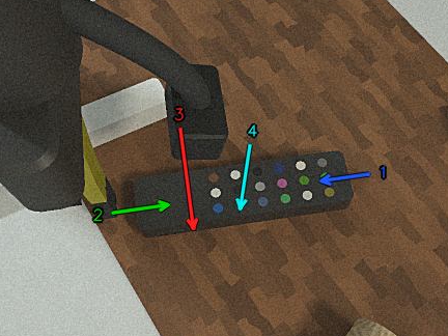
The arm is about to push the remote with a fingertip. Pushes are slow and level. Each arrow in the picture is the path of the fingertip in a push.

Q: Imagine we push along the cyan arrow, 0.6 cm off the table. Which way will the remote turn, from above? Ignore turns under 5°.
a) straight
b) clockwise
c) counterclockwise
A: a

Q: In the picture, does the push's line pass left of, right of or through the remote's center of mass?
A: Through it

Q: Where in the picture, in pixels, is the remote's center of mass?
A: (243, 193)

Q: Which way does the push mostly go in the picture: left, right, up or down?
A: down

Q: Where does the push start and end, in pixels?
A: From (249, 145) to (240, 208)
